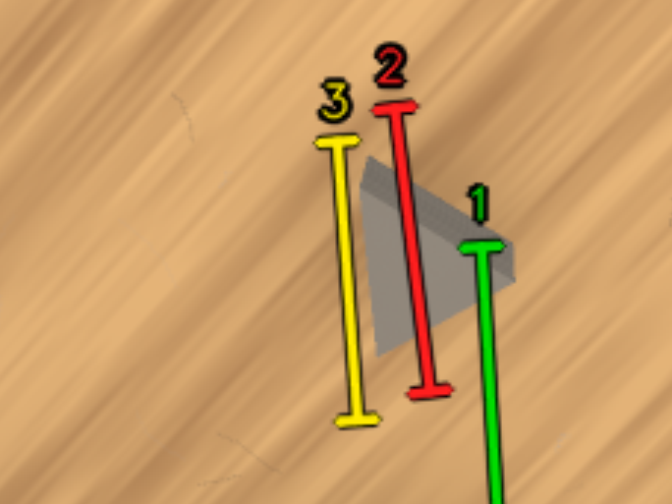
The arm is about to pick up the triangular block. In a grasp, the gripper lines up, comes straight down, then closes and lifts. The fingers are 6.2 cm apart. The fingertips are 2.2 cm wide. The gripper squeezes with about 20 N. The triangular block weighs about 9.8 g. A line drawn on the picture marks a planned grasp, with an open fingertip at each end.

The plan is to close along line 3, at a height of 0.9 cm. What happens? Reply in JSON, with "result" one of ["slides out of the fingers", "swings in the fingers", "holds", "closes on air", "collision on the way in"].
{"result": "holds"}
